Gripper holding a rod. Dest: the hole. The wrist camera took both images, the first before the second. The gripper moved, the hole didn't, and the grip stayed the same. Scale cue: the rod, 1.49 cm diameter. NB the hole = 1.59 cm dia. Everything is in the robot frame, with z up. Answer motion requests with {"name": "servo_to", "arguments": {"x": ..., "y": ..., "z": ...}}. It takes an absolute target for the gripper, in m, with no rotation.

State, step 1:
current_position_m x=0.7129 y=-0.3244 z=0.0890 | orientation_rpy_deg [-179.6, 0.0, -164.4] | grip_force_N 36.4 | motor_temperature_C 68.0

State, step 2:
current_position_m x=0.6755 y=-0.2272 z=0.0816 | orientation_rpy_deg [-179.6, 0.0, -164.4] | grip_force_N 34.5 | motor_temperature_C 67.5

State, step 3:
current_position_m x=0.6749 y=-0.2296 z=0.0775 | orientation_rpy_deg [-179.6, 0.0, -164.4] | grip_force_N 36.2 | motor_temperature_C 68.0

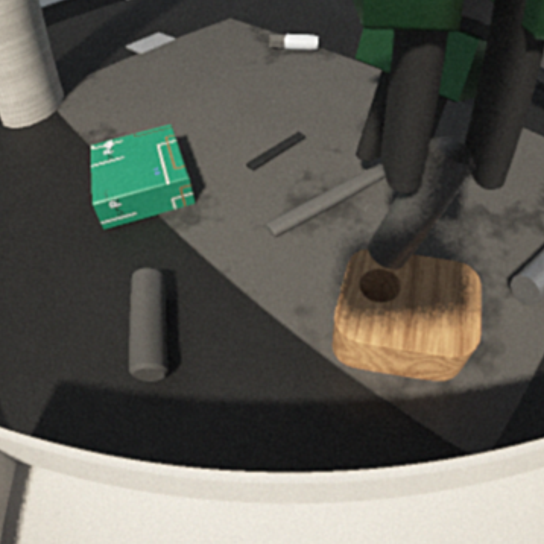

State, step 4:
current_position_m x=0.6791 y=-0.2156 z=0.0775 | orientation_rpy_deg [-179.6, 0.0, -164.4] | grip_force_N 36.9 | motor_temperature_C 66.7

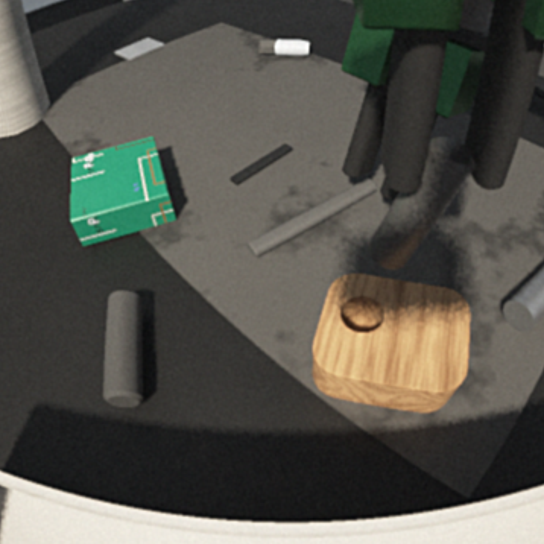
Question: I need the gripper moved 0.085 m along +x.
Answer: {"name": "servo_to", "arguments": {"x": 0.7641, "y": -0.2156, "z": 0.0775}}
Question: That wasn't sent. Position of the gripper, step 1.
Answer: x=0.7129 y=-0.3244 z=0.0890
